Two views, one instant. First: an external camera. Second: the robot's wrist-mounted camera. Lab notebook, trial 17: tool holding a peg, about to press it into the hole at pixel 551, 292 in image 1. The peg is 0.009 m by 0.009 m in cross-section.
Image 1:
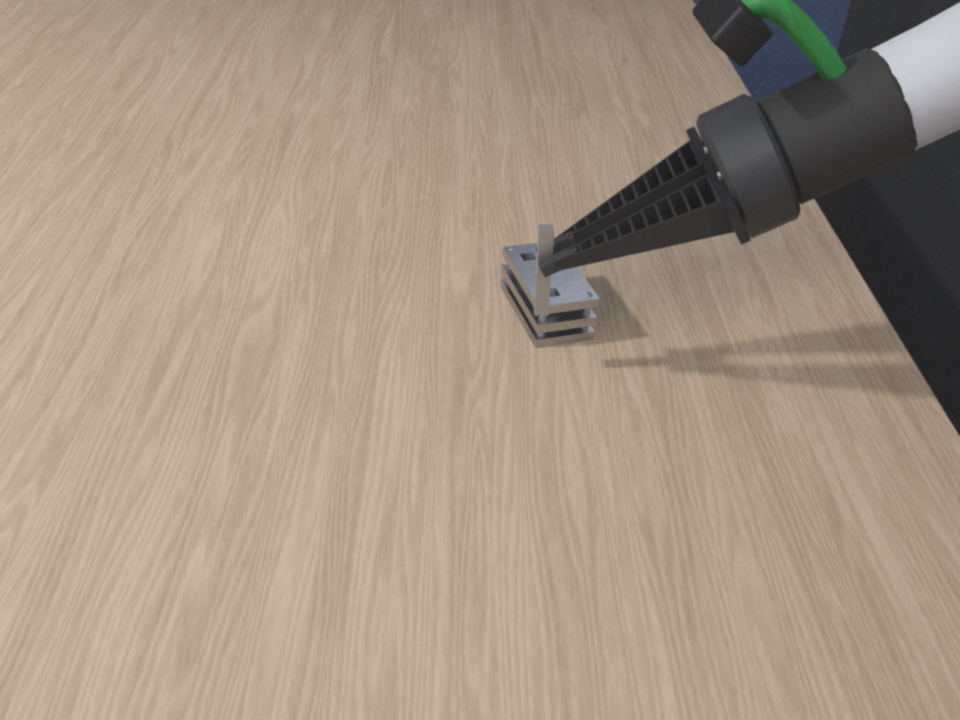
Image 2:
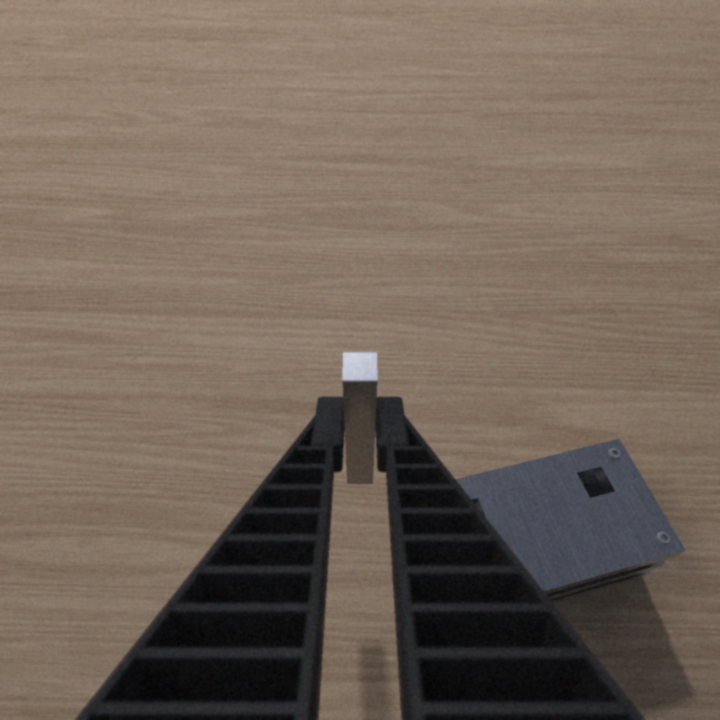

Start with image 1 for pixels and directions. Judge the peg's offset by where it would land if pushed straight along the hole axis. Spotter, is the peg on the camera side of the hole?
Yes

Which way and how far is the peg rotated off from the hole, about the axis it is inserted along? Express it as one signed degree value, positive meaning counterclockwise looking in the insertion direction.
-14°

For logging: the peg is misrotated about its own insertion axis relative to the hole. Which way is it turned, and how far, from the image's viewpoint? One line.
clockwise 14 degrees

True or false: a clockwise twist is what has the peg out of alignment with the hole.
True

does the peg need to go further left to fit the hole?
no

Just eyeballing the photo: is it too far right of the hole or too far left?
It's too far left.

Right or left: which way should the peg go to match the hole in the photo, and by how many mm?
Right, 6 mm

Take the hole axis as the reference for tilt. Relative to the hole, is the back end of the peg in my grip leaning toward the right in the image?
No
